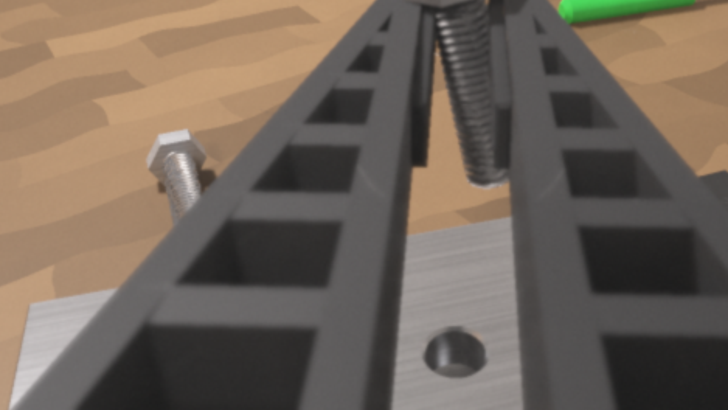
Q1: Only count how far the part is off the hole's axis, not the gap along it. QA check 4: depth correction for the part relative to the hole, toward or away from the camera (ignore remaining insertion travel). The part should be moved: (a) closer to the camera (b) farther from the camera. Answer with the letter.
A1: a

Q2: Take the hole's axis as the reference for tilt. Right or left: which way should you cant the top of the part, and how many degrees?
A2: Right, 11 degrees

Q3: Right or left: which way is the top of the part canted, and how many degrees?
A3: Left, 11 degrees

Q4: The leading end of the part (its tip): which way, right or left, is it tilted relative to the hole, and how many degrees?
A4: Right, 11°

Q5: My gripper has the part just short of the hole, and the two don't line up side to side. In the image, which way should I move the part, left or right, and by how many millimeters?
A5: Left, 4.9 mm

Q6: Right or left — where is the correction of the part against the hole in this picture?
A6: Left

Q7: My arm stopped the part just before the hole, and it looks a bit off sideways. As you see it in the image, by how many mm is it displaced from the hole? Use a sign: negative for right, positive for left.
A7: -4.9 mm
